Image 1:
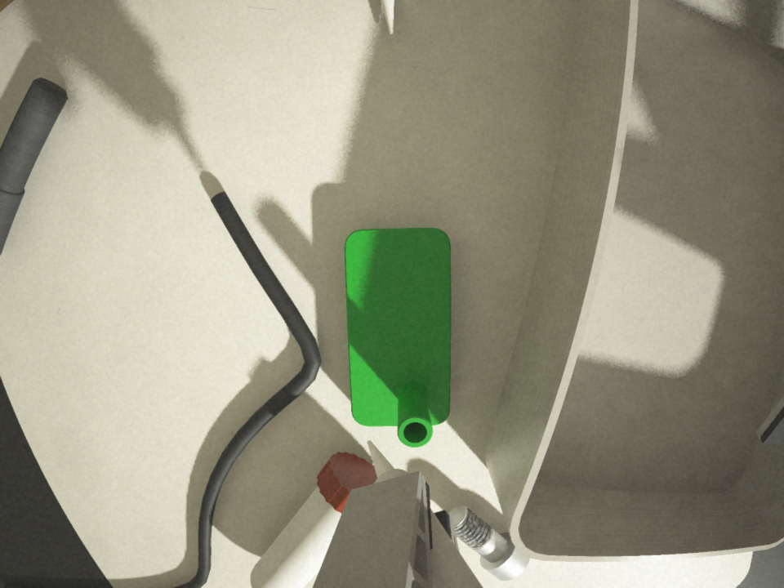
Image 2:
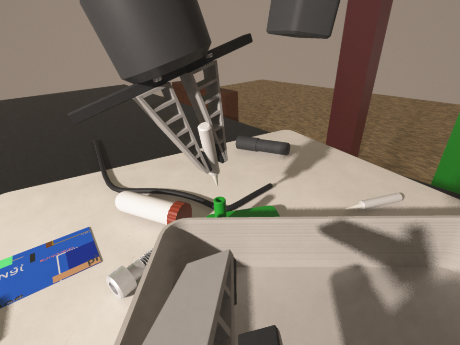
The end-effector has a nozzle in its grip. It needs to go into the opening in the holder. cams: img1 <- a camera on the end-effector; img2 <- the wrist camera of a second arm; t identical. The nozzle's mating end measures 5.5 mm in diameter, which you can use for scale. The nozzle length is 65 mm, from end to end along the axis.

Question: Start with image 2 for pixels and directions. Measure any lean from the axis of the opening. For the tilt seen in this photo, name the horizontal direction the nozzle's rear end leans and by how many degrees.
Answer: Left, 5°

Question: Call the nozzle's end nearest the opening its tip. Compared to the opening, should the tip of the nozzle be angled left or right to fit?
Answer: Left.

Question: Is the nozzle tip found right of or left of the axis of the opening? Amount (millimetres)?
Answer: 1.0 mm left

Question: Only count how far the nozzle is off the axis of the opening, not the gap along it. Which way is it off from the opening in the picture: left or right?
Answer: Left

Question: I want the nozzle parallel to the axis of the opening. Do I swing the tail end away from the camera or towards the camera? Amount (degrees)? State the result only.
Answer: 21° away

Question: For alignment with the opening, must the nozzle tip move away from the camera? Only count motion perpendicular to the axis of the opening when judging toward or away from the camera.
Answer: no

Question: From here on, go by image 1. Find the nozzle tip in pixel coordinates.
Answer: (369, 441)

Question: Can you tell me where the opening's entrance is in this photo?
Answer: (415, 432)

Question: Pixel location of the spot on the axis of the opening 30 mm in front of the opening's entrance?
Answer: (418, 492)

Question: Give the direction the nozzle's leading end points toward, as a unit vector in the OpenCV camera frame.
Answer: [-0.33, -0.26, 0.91]

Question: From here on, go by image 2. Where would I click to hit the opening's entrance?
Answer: (219, 199)

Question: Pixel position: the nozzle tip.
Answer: (217, 185)

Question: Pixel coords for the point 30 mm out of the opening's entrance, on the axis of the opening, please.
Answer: (217, 166)

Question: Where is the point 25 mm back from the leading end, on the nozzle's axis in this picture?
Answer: (213, 166)

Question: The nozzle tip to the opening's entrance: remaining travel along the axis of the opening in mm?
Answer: 6.2 mm

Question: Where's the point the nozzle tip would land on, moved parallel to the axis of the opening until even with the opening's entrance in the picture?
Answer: (217, 191)

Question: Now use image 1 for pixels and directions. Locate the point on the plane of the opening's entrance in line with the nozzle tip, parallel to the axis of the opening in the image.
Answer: (370, 431)
